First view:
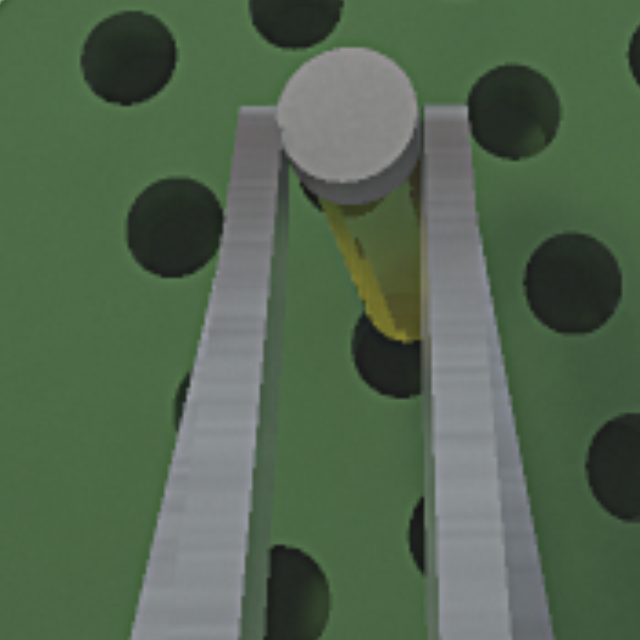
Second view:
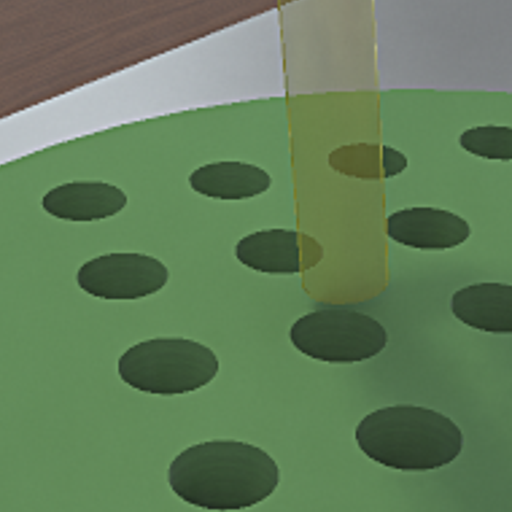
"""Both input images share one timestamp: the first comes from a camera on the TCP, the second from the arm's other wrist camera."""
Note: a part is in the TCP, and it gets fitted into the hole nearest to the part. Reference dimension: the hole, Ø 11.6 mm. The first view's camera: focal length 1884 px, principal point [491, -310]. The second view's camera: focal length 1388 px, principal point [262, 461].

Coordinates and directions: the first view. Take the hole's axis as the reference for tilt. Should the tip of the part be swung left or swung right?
It should be swung left.

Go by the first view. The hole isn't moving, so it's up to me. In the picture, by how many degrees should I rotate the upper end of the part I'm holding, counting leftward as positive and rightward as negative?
-6°

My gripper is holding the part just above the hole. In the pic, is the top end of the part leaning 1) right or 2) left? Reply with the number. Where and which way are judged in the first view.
2

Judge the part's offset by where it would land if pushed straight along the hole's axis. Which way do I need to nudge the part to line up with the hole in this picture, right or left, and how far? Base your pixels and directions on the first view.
Left, 0.9 mm

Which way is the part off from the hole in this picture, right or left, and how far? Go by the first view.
Right, 0.9 mm

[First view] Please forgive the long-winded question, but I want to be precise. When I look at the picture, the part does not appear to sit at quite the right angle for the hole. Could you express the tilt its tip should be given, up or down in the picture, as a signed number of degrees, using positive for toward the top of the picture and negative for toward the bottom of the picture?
+10°

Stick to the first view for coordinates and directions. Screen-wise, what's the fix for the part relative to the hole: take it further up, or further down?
Take it further down on the screen.

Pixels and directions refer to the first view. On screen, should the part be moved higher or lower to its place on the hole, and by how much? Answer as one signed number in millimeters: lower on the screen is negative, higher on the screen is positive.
-4.9 mm

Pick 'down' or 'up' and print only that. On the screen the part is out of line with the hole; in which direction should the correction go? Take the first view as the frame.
down
